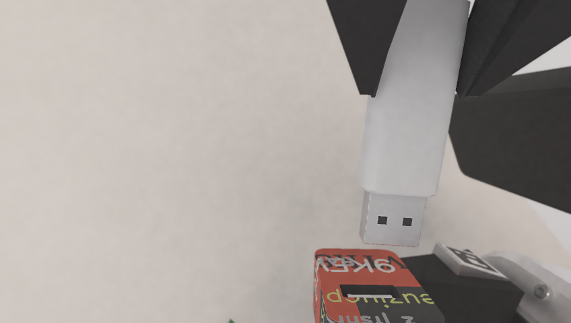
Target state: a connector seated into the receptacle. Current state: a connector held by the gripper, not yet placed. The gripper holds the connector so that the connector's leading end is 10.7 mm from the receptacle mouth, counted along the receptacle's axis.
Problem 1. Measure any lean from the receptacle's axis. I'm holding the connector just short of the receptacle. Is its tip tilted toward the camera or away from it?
Away from the camera.
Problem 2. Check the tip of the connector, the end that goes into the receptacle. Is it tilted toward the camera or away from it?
Away from it
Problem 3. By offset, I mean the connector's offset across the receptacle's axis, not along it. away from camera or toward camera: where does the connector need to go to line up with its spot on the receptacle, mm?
toward camera, 3.5 mm
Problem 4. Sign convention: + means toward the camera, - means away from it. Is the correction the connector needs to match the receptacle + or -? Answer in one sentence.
The correction is +.
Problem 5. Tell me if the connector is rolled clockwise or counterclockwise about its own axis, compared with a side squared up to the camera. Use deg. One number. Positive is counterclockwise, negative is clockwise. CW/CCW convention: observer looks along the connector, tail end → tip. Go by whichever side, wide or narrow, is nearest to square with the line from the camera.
21
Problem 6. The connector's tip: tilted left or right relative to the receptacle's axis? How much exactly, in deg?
4° left
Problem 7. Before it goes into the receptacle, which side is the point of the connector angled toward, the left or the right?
It's angled toward the left.
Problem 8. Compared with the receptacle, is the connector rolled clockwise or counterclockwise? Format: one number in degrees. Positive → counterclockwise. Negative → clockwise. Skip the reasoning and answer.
0
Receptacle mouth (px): (369, 290)
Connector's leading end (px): (387, 241)
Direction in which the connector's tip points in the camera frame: [-0.07, 0.98, 0.21]
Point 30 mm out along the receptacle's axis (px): (378, 156)
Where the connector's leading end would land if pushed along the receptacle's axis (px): (384, 285)
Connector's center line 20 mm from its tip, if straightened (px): (394, 151)
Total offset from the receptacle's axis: 0.47 cm
